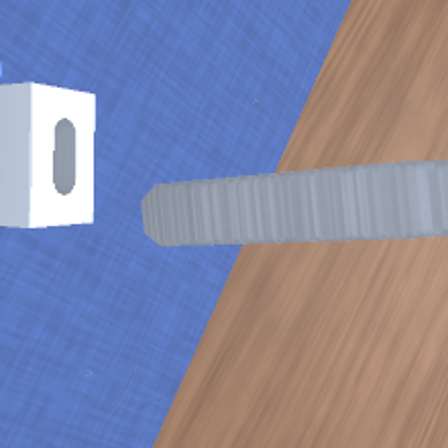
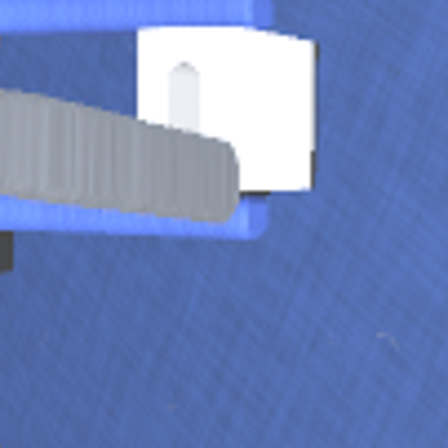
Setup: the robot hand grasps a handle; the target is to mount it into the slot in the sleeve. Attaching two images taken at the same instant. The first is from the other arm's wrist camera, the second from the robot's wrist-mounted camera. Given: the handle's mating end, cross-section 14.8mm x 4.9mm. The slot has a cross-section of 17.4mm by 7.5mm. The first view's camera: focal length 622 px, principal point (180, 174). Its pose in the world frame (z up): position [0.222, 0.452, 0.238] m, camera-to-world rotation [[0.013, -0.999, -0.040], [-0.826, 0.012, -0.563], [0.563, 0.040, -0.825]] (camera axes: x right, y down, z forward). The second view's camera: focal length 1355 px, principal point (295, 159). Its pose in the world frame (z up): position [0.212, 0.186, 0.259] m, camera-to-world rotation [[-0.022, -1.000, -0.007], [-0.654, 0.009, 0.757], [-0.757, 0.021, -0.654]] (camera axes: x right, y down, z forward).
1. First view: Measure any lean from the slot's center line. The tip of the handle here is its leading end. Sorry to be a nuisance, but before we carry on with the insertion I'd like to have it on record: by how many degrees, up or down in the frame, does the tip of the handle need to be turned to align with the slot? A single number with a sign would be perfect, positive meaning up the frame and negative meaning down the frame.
+5°
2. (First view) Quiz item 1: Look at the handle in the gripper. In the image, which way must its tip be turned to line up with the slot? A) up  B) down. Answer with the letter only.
A
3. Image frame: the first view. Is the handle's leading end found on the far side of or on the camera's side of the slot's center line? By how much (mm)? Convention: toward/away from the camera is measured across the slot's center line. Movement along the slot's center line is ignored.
16.8 mm to the far side
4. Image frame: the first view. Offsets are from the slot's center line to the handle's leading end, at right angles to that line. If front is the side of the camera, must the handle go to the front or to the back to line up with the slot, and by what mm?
To the front, 16.8 mm.
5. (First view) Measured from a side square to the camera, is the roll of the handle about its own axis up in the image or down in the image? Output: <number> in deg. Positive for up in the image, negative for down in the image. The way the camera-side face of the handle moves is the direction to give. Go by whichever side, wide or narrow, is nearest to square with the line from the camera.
-4
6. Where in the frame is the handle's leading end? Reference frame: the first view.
(145, 216)
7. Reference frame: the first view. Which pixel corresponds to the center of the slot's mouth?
(65, 156)
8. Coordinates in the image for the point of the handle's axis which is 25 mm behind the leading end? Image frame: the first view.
(240, 210)
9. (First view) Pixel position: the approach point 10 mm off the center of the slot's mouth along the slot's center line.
(99, 156)
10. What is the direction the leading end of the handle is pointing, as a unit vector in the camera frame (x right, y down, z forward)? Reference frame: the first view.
[-0.85, 0.08, 0.52]
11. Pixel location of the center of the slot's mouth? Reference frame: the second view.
(183, 108)
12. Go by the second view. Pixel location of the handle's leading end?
(231, 183)
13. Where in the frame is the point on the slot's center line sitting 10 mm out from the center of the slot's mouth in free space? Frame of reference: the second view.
(155, 106)
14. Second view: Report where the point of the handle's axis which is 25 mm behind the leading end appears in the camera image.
(160, 170)
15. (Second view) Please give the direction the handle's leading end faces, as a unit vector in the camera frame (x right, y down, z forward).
[0.42, 0.10, 0.90]
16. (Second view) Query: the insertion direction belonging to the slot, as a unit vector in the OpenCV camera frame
[0.42, 0.01, 0.91]
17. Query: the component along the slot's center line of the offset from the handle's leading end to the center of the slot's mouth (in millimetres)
11.0
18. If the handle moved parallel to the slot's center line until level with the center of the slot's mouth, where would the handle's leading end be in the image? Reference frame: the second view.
(259, 183)
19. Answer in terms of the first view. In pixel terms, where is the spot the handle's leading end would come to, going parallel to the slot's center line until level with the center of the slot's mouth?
(109, 214)
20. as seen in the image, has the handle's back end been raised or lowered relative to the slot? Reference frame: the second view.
it's been raised.
